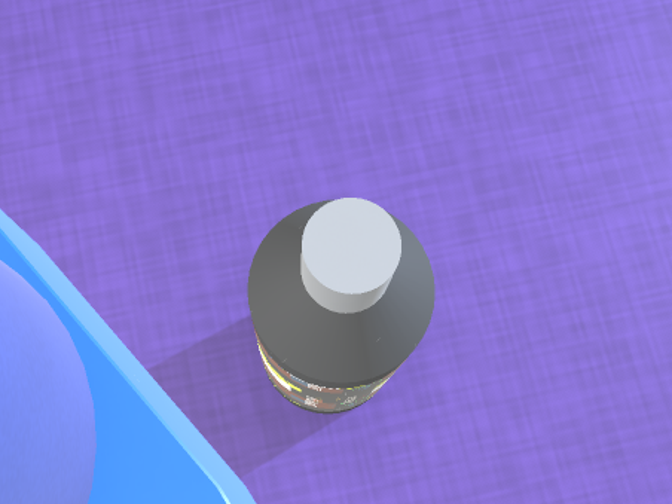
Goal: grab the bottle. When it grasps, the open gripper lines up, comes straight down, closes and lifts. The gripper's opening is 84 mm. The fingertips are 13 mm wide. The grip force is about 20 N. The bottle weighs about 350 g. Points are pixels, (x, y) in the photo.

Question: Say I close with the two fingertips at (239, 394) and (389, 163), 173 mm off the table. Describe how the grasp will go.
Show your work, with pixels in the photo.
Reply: Way in: clear.
The fingers overlap it by 18 mm from their tips.
Width at the pads: 28 mm
Once gripped, the pads press on it head-on.
Weight: about 350 g
Center of mass: (334, 318), 6 mm horizontally from the middle of where it's gripped
The pads can hold that.
Answer: It's held firmly, and lifts cleanly.
